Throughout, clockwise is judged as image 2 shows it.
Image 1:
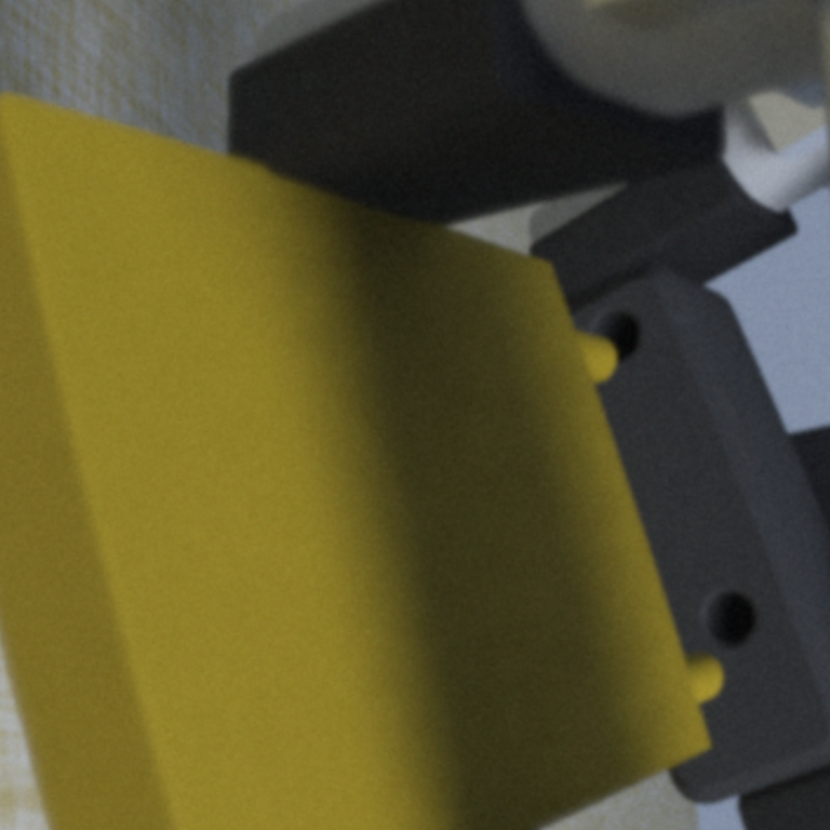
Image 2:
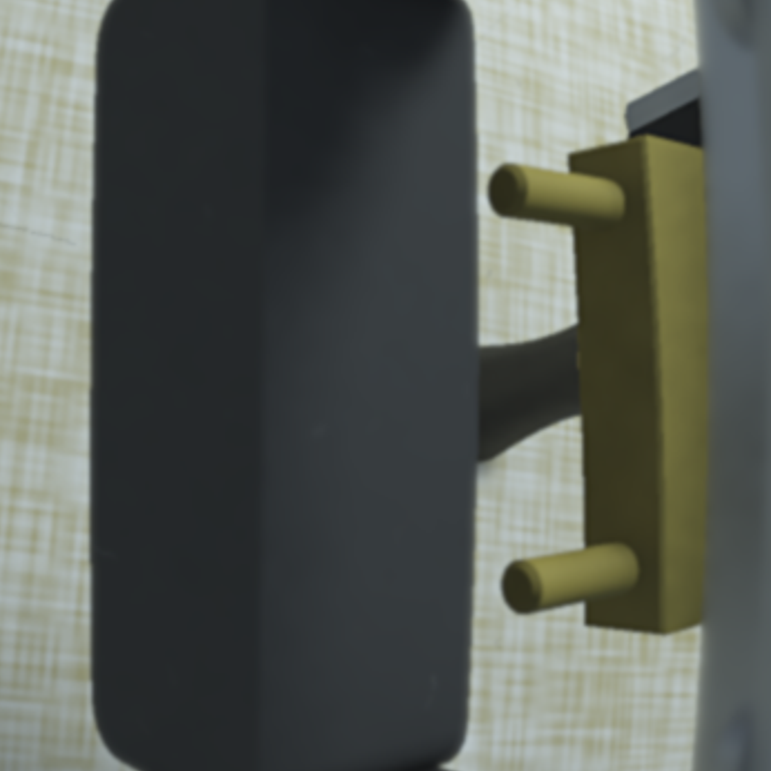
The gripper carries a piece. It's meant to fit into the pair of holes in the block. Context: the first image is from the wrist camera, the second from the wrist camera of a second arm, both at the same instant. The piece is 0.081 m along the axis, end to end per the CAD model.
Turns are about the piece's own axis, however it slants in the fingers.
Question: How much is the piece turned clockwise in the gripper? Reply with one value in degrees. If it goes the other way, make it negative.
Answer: 19
